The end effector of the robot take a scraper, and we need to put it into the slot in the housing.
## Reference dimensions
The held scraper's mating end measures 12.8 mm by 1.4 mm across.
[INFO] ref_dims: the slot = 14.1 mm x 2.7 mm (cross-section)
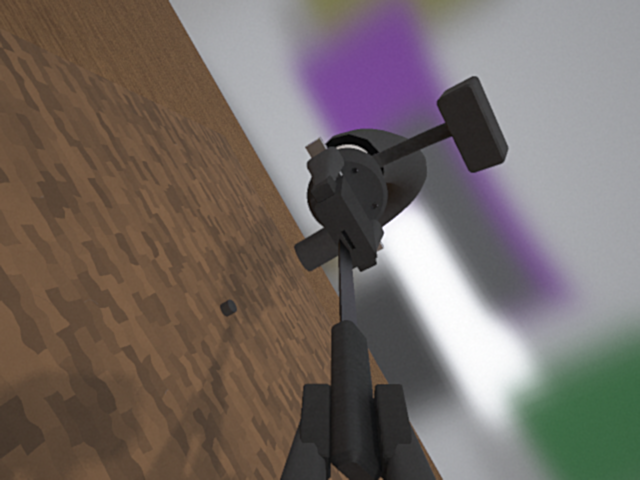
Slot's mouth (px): (348, 240)
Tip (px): (344, 245)
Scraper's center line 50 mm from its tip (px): (347, 299)
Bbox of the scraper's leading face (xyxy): [339, 238, 349, 252]
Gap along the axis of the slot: 11.0 mm
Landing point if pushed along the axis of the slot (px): (344, 238)
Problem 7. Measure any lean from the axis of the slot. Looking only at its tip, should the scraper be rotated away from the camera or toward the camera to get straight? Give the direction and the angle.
Away from the camera, 6°
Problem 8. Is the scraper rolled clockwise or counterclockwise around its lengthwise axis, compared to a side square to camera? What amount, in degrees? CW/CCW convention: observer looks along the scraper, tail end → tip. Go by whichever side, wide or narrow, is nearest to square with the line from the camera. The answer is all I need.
Counterclockwise, 30 deg
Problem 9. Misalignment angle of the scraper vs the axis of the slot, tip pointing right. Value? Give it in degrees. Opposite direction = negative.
-3
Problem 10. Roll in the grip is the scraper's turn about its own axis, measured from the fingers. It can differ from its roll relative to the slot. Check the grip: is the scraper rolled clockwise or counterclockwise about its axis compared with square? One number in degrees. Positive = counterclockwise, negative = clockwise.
+32
